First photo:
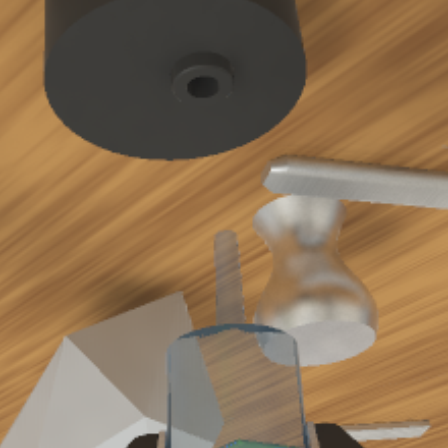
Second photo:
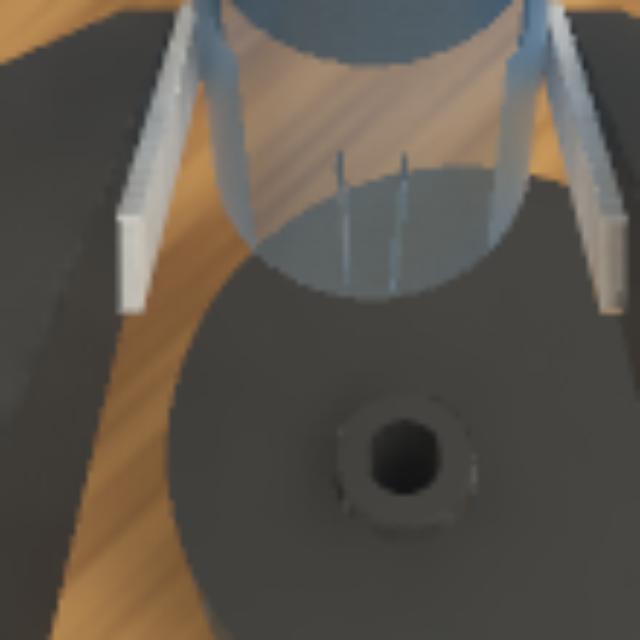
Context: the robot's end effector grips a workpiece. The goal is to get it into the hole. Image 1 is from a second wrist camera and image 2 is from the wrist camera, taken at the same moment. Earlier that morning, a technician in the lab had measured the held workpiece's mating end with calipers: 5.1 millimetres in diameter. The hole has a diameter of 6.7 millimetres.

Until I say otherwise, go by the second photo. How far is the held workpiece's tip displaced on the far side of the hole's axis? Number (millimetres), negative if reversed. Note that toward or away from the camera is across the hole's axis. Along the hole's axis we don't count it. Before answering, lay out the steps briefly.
The second photo: tip at (371, 274), hole at (404, 457)
The first photo: tip at (226, 236), hole at (203, 87)
Let g be the gap along the axis, d the offset away from the second photo's camera, and s the offset to the right in the second photo
s ≈ -1.0 mm
In the second photo it looks 13.7 mm out along the axis: 0.34 g + 0.94 d + 0.01 s = 13.7
In the first photo it looks 26.9 mm out along the axis: 0.77 g + 0.63 d + 0.05 s = 26.9
Solving: g = 32.8 mm, d = 2.7 mm
=> 2.7
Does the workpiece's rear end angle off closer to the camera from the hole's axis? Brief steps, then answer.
Tip at (371, 274)
30 mm back along its center line: (371, 100)
If it were straight, that would be at (351, 91)
The difference has a component of 11.1 px closer to the camera
At about 13.4 px/mm, that's 11.1 / 13.4 = 0.8 mm
Its rear end leans asin(0.8 / 30) = 2° that way, so its tip points farther from the camera
=> yes
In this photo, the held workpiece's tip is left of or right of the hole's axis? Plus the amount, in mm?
left, 1.0 mm
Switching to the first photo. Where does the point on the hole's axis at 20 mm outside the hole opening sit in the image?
(212, 171)
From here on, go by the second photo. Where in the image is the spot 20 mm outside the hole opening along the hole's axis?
(395, 370)
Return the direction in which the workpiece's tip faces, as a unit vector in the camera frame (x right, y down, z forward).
[0.00, 0.55, 0.84]
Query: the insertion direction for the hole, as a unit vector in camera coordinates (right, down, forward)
[0.05, 0.56, 0.82]
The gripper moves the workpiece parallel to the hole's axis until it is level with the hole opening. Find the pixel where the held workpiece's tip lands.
(388, 424)
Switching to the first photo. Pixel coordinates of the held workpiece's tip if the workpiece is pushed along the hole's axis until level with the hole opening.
(210, 96)
